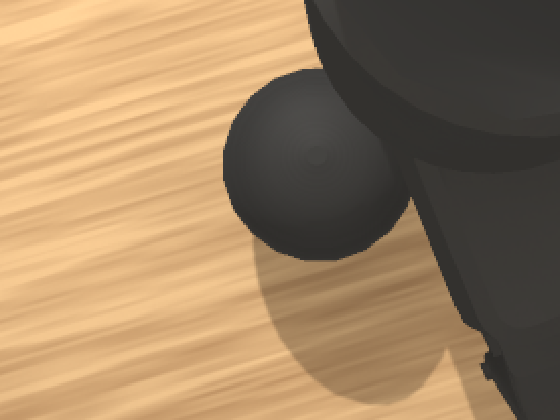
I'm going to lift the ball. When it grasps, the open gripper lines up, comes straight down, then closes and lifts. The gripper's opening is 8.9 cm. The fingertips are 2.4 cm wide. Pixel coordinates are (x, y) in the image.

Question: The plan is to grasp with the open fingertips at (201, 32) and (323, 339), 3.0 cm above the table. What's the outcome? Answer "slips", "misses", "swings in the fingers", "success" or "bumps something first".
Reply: success
